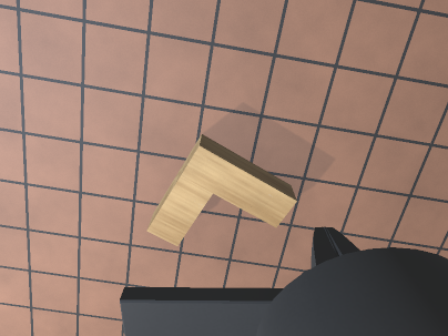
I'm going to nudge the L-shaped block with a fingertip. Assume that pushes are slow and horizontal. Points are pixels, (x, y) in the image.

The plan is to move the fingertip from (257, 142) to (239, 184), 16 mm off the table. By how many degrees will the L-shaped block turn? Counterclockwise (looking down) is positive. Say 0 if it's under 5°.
-11
